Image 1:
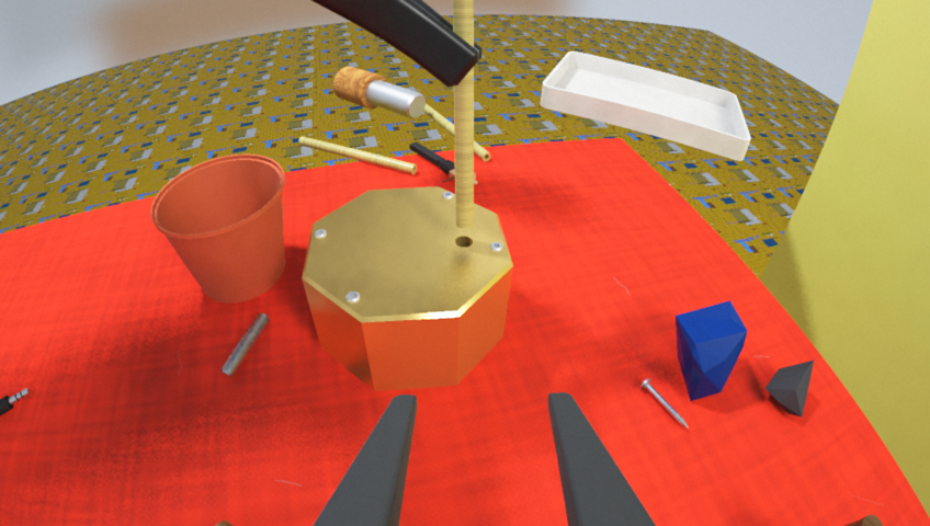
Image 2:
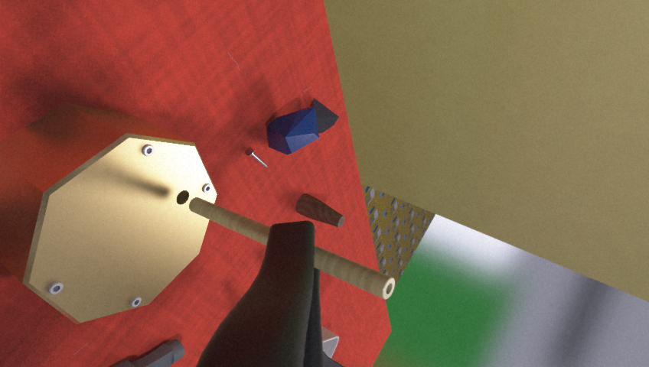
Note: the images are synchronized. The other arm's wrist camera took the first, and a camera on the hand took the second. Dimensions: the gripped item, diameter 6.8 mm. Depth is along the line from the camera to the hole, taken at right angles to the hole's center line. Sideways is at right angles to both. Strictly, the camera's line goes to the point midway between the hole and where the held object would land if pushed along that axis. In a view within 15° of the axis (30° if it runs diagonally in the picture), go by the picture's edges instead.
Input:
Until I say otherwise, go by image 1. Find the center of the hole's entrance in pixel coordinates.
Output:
(463, 241)
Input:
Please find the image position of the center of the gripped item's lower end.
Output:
(464, 224)
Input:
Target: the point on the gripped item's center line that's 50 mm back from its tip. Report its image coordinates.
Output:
(463, 94)
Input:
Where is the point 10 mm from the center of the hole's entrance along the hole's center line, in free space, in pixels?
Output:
(464, 221)
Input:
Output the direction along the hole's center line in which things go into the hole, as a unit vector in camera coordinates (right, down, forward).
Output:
[-0.04, 0.74, 0.67]
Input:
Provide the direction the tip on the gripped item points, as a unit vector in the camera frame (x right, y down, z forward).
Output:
[0.01, 0.86, 0.50]
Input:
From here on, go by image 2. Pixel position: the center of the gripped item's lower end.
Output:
(195, 204)
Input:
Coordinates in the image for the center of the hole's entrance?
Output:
(182, 197)
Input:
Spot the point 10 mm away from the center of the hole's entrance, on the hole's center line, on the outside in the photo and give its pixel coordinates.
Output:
(198, 205)
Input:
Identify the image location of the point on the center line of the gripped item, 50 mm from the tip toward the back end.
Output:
(274, 239)
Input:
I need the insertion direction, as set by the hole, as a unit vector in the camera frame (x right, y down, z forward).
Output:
[-0.82, -0.36, 0.45]
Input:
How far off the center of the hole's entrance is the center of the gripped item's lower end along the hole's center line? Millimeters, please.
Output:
8.4 mm
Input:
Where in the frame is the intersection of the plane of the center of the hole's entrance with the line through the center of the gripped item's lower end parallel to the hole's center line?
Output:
(182, 197)
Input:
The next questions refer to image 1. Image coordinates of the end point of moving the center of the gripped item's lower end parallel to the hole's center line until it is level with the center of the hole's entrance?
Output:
(463, 241)
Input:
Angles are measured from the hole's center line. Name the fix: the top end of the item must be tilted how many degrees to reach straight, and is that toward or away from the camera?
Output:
12 degrees toward the camera
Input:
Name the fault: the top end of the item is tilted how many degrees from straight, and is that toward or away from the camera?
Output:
12 degrees away from the camera
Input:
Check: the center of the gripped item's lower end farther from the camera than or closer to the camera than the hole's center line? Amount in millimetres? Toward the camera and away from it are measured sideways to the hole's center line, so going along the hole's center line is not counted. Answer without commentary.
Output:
Closer, 0.1 mm
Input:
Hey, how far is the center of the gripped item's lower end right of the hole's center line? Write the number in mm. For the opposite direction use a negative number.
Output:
0.0
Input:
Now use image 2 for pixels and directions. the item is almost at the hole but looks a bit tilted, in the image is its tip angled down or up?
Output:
its tip is angled down.
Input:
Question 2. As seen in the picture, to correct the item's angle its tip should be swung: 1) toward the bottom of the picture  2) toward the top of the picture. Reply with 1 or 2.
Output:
2
